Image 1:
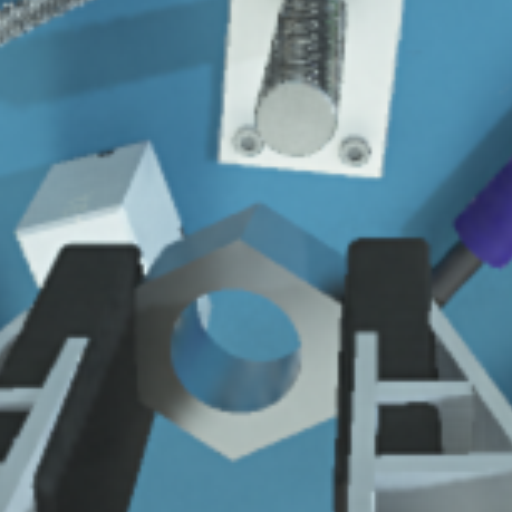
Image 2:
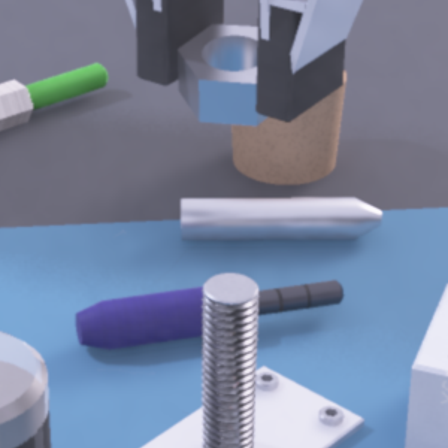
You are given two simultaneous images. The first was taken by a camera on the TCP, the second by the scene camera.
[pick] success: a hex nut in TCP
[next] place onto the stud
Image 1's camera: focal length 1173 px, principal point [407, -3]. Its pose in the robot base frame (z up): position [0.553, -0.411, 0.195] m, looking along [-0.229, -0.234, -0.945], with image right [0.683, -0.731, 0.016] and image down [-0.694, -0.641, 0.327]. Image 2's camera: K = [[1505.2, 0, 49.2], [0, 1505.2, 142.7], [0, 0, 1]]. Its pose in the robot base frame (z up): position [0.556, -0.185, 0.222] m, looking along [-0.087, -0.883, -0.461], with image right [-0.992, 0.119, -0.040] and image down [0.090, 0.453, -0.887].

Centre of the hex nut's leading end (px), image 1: [257, 304]
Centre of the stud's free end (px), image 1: [295, 120]
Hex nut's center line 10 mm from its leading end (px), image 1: [236, 350]
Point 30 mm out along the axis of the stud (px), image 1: [276, 232]
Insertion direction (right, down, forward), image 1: [-0.02, -0.33, 0.94]
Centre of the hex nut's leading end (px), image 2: [234, 95]
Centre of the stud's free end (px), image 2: [230, 287]
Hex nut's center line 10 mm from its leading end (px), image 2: [234, 53]
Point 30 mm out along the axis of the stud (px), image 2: [233, 162]
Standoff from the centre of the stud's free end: 45 mm
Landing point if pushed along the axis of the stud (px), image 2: [230, 289]
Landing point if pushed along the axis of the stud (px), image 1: [291, 115]

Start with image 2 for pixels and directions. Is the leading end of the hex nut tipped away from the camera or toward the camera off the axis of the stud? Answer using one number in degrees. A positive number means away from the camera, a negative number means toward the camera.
+10

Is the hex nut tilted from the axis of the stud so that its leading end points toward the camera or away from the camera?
Away
